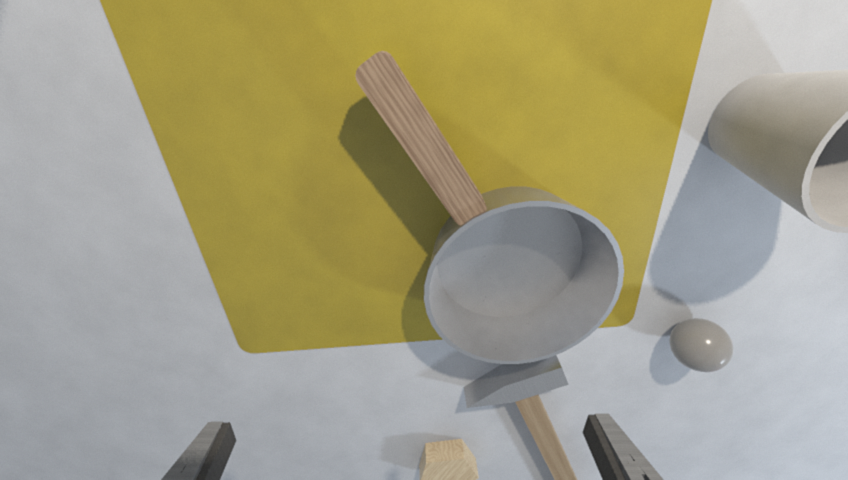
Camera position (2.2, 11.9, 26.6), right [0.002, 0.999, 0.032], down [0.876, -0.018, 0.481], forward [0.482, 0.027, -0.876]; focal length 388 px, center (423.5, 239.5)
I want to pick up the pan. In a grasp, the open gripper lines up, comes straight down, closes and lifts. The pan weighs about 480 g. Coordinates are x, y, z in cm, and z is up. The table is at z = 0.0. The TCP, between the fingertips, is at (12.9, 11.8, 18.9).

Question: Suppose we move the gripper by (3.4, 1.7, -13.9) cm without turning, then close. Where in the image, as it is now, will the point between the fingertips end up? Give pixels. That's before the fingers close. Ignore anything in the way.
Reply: (437, 269)

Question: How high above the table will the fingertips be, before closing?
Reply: 5.0 cm

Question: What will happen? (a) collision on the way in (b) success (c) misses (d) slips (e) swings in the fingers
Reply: c
